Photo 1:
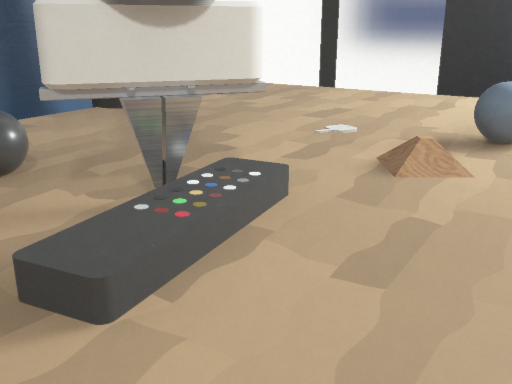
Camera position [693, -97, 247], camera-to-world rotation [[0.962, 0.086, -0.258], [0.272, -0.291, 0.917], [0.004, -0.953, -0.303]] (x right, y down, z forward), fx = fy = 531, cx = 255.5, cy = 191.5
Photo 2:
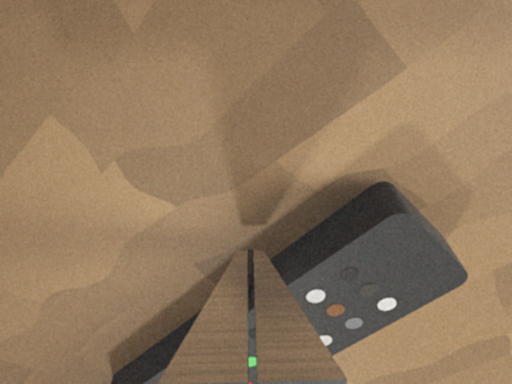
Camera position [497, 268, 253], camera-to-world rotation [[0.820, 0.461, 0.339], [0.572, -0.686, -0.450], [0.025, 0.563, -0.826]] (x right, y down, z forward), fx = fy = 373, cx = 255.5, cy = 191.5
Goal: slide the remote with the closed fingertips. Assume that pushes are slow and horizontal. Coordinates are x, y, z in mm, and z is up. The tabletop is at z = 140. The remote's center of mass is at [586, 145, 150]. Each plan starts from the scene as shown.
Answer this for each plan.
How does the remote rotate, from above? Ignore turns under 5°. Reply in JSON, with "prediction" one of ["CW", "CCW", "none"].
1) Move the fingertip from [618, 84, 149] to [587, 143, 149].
{"prediction": "CW"}
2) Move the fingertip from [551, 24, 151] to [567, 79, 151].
{"prediction": "none"}
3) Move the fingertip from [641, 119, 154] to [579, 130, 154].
{"prediction": "CW"}
